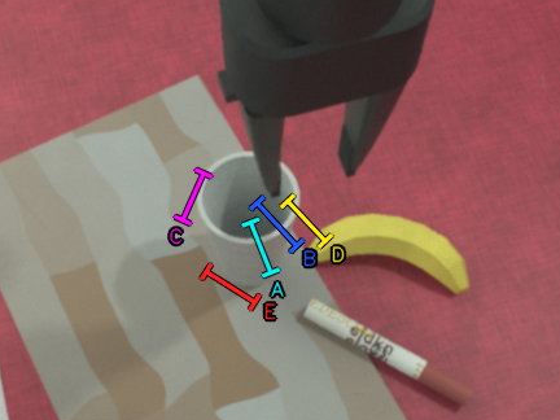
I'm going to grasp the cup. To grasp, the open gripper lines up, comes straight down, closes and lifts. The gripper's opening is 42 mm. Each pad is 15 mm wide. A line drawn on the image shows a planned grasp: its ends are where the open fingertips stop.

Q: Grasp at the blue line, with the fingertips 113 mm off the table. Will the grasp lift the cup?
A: No.
